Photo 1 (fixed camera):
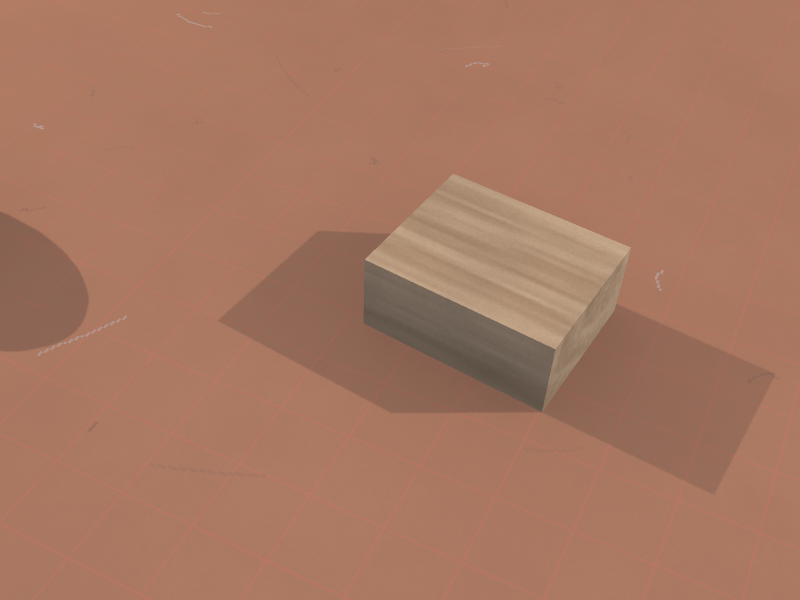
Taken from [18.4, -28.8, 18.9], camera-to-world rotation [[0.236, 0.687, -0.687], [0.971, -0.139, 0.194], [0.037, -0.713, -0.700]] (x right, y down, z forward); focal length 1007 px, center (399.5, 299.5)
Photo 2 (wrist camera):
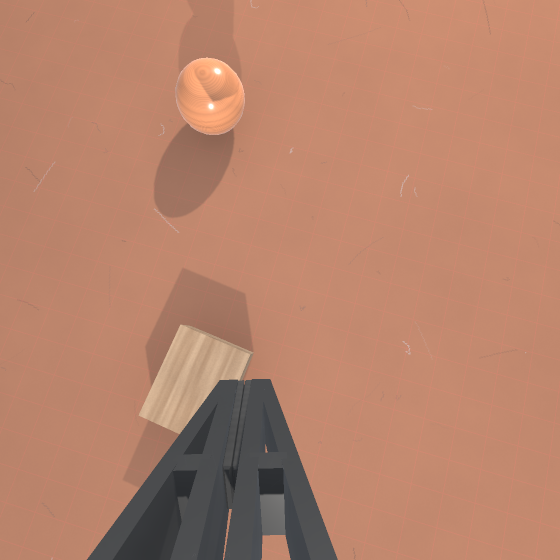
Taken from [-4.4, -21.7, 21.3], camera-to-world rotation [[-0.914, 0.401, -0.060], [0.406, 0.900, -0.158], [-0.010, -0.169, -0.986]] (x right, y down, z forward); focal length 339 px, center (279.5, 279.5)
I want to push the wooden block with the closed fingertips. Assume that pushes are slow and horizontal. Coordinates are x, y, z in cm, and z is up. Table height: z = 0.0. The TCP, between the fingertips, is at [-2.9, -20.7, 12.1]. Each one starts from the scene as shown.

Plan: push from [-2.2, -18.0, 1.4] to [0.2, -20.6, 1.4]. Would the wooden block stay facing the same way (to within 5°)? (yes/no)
yes

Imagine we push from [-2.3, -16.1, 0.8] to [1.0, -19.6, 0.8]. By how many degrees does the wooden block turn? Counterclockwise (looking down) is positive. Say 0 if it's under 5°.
-18

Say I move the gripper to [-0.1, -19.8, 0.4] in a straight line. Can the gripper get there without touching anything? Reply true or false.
false

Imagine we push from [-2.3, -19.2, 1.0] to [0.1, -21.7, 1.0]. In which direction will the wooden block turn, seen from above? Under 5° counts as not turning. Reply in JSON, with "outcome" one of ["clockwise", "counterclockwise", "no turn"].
{"outcome": "counterclockwise"}

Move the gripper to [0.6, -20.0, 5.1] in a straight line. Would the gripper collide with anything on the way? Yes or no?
No

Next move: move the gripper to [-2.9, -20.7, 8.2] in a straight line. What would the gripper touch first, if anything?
Nothing

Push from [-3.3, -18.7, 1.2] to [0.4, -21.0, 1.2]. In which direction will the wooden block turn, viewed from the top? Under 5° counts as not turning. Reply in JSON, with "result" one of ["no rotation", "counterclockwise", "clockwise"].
{"result": "no rotation"}

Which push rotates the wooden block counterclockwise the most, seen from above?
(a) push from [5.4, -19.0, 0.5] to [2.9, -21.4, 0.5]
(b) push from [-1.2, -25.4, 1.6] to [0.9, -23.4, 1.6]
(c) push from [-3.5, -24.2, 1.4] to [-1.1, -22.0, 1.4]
(b)

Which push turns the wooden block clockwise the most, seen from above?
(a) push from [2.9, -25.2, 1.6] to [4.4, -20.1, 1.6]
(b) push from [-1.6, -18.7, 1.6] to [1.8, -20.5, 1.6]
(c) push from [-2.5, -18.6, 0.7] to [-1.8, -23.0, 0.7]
(b)

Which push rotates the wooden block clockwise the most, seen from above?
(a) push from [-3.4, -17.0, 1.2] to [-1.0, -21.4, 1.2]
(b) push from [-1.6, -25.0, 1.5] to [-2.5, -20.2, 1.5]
(b)
